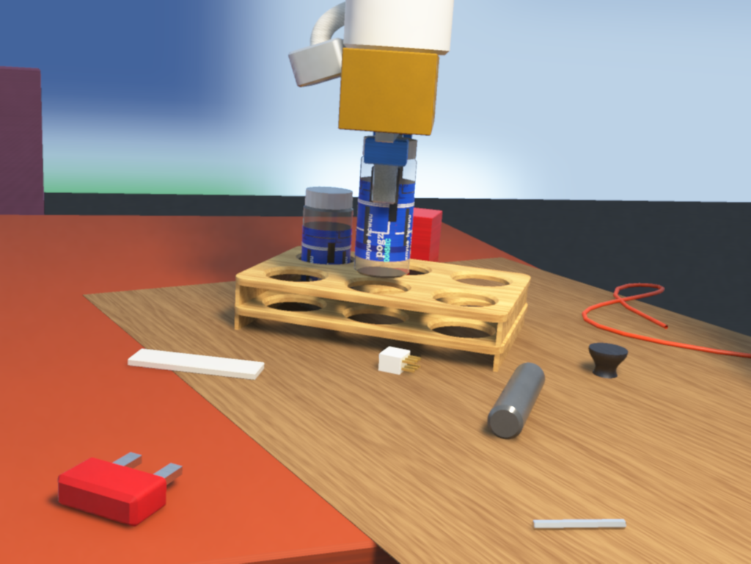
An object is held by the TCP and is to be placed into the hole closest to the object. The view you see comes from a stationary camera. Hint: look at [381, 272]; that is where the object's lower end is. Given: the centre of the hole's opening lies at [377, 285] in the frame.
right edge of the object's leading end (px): [405, 274]
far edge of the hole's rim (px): [378, 278]
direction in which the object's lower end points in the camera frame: [-0.06, 0.97, 0.24]
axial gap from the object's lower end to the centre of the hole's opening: 9.5 mm
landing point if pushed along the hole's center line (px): [380, 285]

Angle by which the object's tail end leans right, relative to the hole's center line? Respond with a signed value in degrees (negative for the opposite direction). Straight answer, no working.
0

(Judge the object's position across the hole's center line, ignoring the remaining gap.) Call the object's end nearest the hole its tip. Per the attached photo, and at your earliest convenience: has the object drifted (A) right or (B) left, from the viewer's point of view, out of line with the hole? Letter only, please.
A

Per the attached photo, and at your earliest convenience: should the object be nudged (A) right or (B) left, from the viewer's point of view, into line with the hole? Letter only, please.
B

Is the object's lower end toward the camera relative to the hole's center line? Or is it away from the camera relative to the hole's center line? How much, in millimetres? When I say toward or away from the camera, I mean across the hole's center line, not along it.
Hard to tell from this view: probably between 5.0 mm toward and 7.0 mm away. I'd look again from closer, or from another side.
